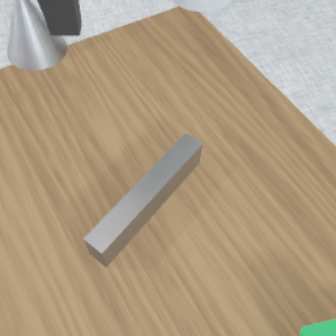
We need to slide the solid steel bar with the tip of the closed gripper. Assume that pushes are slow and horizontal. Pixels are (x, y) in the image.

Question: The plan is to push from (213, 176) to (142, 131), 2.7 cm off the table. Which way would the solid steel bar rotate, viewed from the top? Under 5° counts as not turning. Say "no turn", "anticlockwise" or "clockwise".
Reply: anticlockwise
